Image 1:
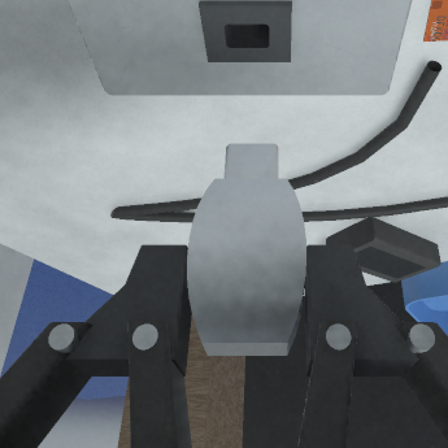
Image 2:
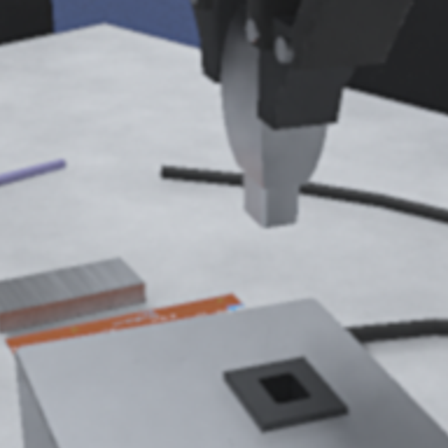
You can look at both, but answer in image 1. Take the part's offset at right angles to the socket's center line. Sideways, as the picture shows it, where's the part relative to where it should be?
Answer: Too far right
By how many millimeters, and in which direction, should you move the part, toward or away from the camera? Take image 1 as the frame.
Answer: 4.1 mm away from the camera
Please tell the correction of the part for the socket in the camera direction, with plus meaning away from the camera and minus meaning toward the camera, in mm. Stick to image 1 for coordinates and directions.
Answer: +4.1 mm
